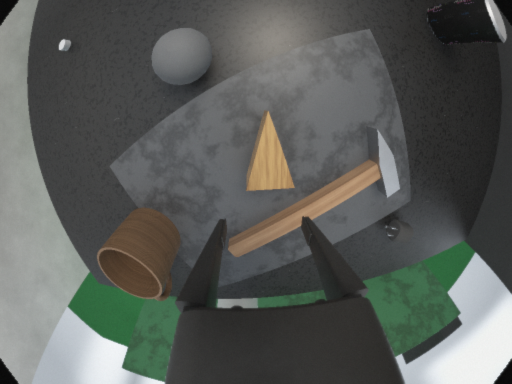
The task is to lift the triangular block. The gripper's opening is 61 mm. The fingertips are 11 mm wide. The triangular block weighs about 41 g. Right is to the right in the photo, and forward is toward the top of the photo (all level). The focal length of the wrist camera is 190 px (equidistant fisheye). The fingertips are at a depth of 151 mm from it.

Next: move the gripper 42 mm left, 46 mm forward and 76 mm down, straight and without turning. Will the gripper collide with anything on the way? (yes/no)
yes
